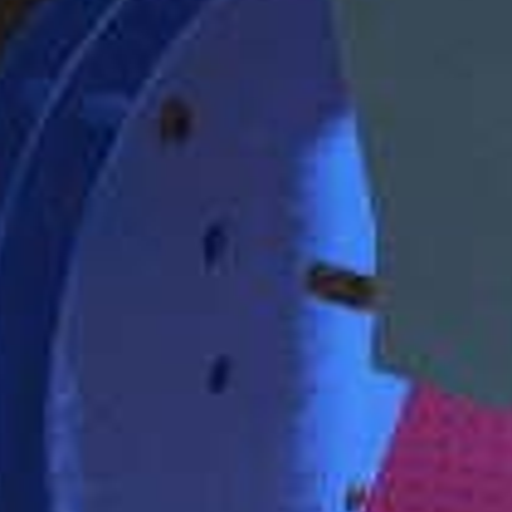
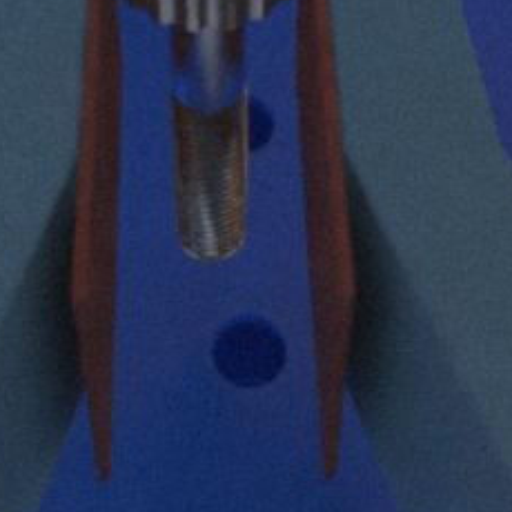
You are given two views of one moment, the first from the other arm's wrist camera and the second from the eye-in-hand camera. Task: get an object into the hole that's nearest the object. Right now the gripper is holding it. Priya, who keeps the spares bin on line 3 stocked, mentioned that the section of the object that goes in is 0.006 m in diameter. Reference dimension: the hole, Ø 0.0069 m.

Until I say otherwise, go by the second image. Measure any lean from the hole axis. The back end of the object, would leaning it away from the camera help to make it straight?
No
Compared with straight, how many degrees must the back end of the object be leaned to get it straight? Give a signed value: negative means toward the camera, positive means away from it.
-3°
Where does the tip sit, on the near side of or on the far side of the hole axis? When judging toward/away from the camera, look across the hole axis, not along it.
Far side
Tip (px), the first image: x=311, y=277
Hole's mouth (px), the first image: x=215, y=243
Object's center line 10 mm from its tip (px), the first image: x=366, y=294
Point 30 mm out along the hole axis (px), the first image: x=382, y=282
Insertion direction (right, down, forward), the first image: [-0.87, -0.28, 0.40]
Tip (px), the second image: x=211, y=232
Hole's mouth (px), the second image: x=249, y=350
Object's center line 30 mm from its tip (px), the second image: x=207, y=10
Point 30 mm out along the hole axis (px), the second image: x=248, y=186
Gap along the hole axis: 1.59 cm
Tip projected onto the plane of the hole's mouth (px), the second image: x=214, y=314
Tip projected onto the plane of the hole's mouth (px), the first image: x=226, y=256
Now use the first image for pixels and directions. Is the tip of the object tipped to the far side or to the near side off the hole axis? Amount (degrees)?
Near side, 1°
